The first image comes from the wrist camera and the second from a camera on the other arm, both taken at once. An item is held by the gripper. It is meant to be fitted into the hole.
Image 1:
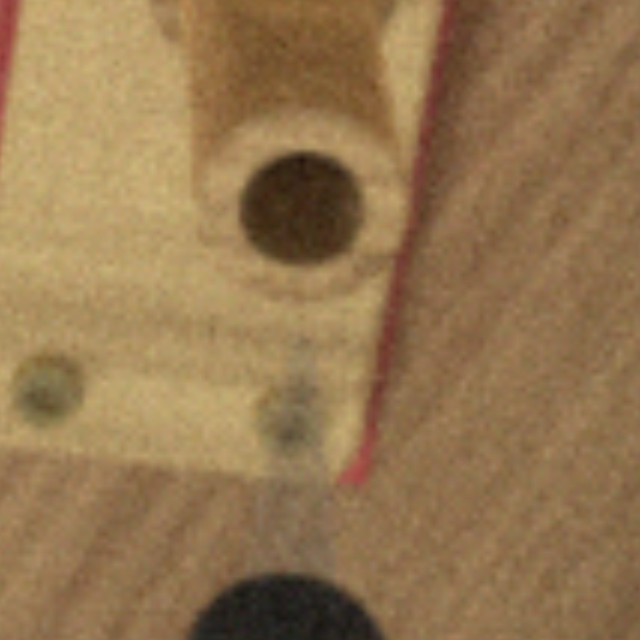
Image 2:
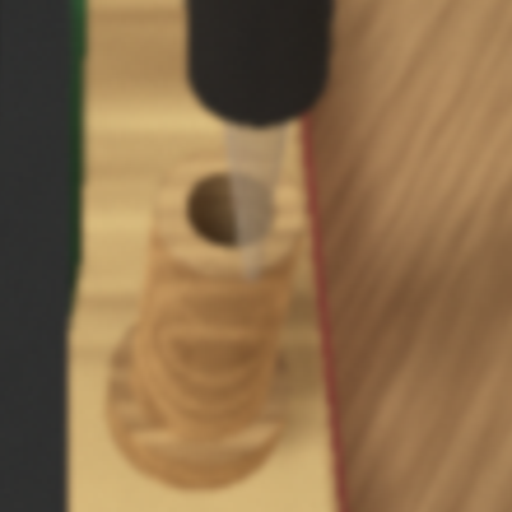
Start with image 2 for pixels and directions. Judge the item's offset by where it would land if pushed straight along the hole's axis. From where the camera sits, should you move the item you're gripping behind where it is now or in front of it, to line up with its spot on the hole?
Behind

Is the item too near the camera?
Yes

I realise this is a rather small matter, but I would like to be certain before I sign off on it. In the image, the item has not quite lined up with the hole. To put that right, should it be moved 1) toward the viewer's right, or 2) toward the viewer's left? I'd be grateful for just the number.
2

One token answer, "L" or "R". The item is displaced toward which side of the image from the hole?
R

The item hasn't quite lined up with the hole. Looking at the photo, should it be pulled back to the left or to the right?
It should be pulled back to the left.

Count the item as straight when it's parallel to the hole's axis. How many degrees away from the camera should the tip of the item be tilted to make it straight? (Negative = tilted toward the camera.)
-2°

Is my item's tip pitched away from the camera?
Yes.

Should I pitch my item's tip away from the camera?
No.

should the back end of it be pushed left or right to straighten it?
right

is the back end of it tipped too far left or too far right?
left

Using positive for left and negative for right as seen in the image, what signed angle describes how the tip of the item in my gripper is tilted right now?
-5°
